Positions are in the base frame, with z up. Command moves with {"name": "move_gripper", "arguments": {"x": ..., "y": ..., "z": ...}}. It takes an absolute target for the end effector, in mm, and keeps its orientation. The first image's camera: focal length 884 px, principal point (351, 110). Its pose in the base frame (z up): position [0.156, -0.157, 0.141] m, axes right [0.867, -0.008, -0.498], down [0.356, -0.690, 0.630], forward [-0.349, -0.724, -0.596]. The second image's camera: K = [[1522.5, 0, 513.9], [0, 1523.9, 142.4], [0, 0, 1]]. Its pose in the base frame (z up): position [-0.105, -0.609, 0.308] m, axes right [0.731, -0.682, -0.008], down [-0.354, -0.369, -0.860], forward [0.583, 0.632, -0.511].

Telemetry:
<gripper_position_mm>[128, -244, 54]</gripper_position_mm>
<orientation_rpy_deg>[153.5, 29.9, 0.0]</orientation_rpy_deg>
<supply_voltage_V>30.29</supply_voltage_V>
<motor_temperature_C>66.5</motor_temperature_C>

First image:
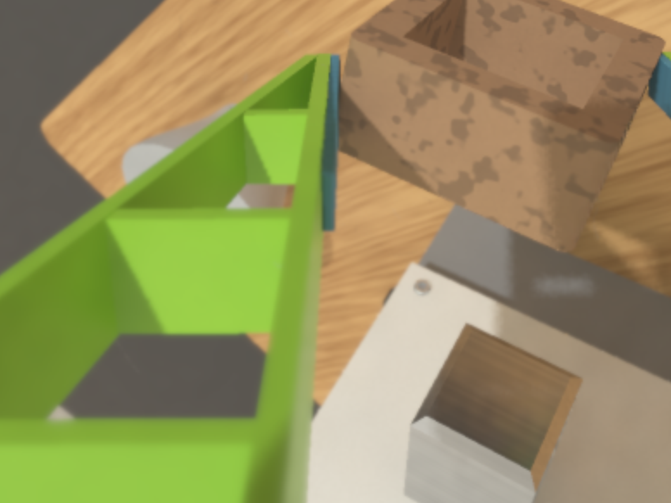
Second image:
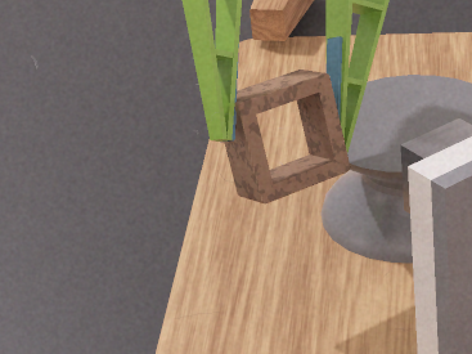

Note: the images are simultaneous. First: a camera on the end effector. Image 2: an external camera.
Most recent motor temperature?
66.5 C

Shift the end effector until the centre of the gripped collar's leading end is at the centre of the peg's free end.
{"name": "move_gripper", "arguments": {"x": 140, "y": -295, "z": 63}}
